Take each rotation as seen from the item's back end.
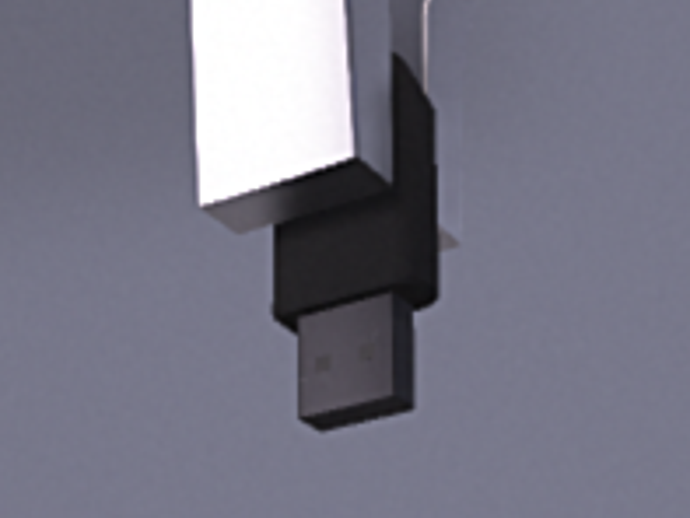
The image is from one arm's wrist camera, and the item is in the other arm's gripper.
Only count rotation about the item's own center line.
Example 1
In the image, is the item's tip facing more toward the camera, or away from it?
toward
